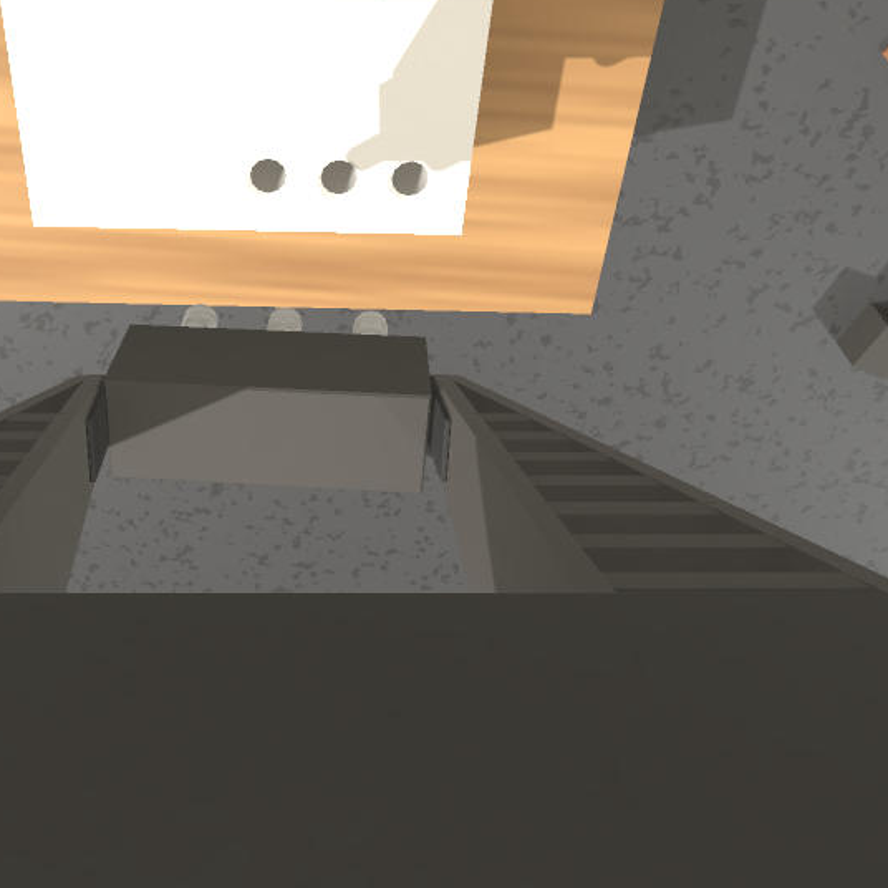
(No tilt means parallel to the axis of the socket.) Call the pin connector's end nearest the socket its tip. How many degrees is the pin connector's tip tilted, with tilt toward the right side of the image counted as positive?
3°
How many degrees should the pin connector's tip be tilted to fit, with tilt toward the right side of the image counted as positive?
-3°
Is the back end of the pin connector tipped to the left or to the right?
left
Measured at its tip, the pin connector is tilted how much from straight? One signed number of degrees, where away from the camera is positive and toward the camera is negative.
+9°
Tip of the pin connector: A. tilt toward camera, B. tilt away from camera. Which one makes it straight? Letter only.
A
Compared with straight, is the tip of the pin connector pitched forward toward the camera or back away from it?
The tip is pitched back away from the camera.
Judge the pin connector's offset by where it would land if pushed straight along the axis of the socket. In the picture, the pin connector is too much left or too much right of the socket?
Too much left
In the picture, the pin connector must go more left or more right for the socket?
More right
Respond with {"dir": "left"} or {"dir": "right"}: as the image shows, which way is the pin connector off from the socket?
{"dir": "left"}
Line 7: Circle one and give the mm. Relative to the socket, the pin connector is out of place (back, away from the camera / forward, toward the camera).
Back, away from the camera, 3.0 mm
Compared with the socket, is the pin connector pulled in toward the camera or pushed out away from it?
Pushed out
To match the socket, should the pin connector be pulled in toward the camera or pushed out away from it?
Pulled in
